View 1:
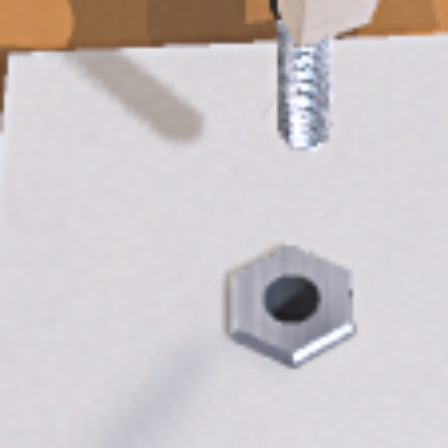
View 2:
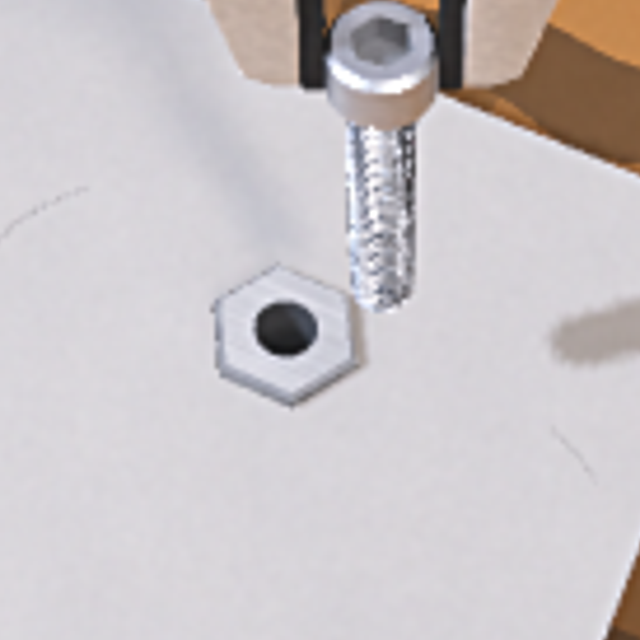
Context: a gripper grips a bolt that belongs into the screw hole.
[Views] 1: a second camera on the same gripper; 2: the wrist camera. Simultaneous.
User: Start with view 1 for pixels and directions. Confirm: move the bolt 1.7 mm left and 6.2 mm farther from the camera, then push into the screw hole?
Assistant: Not yet. That move goes the wrong way. Tilt the bolt's upper end 5.9° farther from the camera, pivoting on its bottom. Shift the bolt 1.7 mm left and 6.2 mm closer to the camera. Then push it straight in.
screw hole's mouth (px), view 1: [291, 298]
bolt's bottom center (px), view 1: [304, 129]
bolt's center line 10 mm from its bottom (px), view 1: [305, 51]
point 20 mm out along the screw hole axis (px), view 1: [280, 133]
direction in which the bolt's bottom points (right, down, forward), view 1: [0.00, 0.63, 0.77]
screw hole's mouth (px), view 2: [285, 328]
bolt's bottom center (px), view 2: [382, 286]
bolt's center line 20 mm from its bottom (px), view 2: [381, 92]
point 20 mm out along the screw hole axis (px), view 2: [310, 159]
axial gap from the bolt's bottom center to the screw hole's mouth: 12.4 mm
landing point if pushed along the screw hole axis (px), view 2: [362, 384]
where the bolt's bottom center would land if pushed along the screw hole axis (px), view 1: [309, 229]
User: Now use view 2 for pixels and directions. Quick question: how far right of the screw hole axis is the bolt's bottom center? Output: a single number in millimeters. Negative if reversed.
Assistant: +5.6
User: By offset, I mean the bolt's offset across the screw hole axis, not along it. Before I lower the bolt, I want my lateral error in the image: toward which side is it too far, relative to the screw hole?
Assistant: The right.
